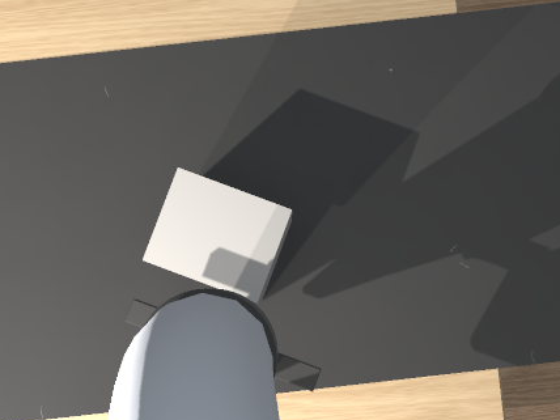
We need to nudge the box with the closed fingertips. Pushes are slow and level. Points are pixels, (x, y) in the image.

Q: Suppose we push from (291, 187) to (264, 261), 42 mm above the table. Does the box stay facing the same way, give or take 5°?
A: No
